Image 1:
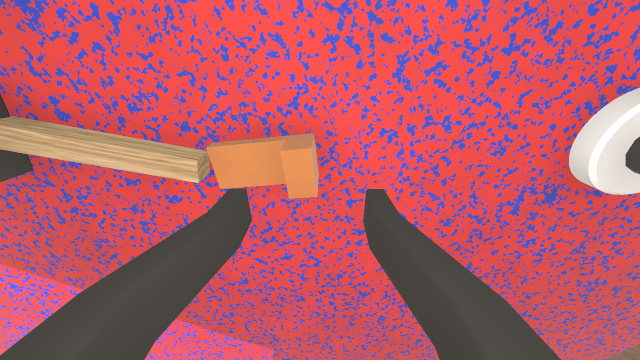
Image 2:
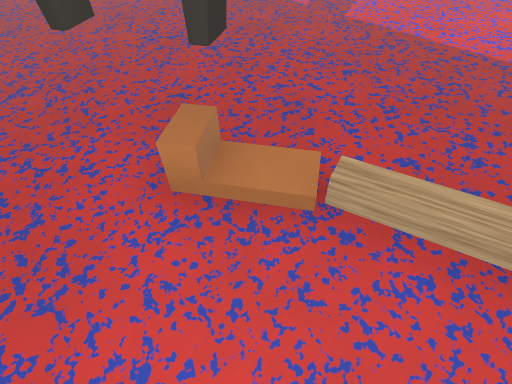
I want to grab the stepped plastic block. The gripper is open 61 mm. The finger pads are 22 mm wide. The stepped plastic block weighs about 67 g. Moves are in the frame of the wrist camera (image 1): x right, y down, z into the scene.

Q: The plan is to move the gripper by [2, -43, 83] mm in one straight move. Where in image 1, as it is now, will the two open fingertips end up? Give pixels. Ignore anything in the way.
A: [280, 148] and [348, 148]

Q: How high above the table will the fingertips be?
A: 2 mm

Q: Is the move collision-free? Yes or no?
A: No

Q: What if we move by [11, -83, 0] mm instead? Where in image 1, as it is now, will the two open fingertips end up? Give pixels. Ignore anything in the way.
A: [270, 50] and [385, 49]

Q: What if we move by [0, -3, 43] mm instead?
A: [268, 195] and [352, 195]

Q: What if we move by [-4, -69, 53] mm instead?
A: [265, 108] and [345, 108]

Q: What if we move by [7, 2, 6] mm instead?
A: [264, 208] and [374, 209]
